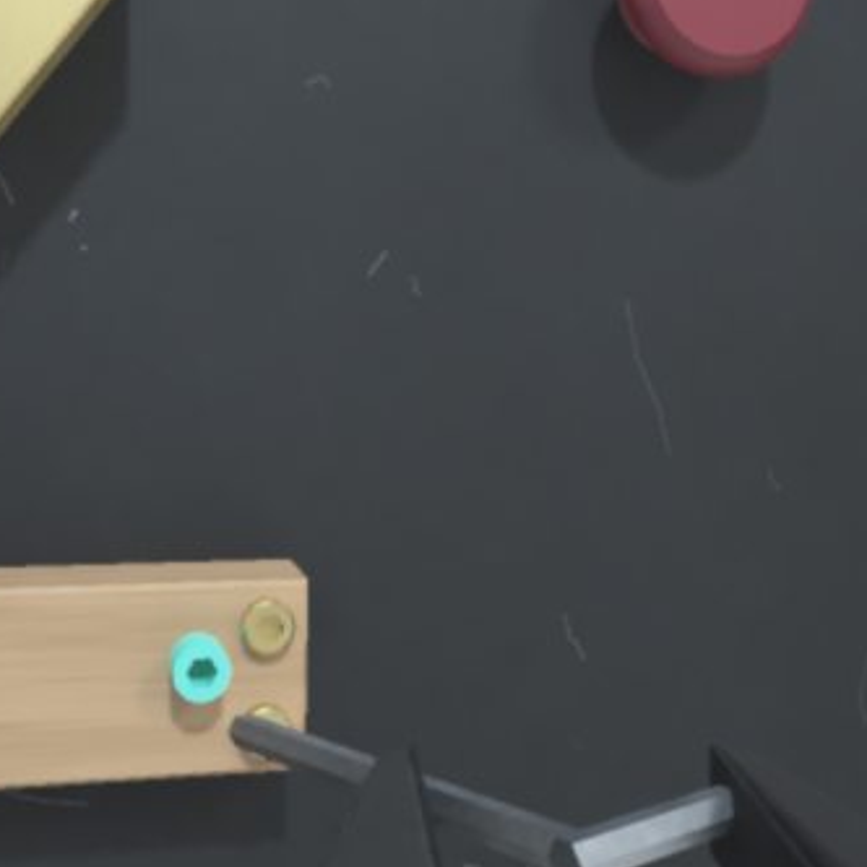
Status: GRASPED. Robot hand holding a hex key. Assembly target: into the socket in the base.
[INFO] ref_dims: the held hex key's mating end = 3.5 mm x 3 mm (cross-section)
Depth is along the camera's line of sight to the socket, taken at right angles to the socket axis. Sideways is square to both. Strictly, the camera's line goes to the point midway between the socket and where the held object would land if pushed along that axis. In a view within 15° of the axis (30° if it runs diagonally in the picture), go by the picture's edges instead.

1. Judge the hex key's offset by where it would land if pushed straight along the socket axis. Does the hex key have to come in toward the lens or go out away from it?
out
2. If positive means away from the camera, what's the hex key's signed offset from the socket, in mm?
-2.0 mm
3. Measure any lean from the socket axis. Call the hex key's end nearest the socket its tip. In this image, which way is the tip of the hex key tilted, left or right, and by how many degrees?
Left, 22 degrees
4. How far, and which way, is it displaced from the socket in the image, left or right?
1.1 mm right
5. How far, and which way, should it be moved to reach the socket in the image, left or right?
1.1 mm left
